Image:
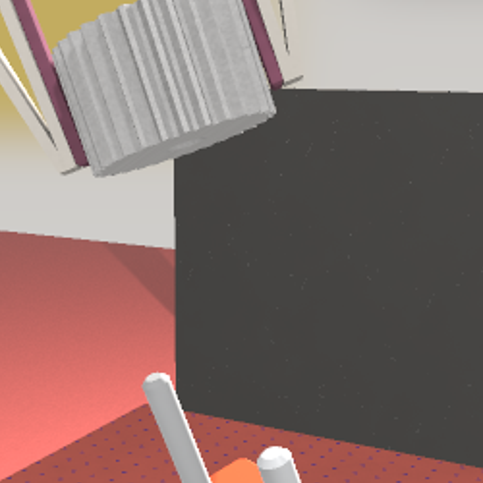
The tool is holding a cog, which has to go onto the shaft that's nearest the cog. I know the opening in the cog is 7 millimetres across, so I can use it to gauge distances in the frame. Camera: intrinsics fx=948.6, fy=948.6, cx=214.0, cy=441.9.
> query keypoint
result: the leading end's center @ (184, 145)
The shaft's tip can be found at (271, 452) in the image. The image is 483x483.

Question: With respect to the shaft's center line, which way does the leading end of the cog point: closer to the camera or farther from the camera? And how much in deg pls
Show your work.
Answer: If it were straight, the cog would be seen about 77° from end-on
It's seen about 96° from end-on
Its rear end leans 96 - 77 = 19° farther from the camera, so its leading end points closer to the camera
Answer: closer, 19°
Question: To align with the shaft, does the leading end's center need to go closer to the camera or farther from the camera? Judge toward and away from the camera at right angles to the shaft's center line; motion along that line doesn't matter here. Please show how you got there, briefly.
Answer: Leading end at (184, 145), shaft at (271, 452)
Gap along the axis ≈ 55.7 mm
Pushed straight on, it lands at (285, 441)
Its miss has a component of 6.1 px farther from the camera
Scale that way ≈ 2.92 px/mm
Offset = 6.1 / 2.92 = 2.1 mm
Answer: closer
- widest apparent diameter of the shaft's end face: 21 px
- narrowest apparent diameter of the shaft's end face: 11 px
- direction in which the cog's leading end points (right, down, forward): [0.32, 0.93, 0.19]
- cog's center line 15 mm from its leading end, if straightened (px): (150, 44)
